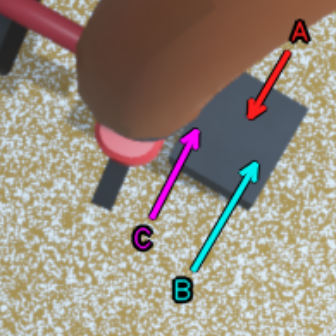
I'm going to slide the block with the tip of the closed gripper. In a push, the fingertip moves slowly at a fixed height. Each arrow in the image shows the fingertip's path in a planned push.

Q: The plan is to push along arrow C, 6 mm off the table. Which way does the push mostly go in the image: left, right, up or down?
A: up

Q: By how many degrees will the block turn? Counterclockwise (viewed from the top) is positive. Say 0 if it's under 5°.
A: -31
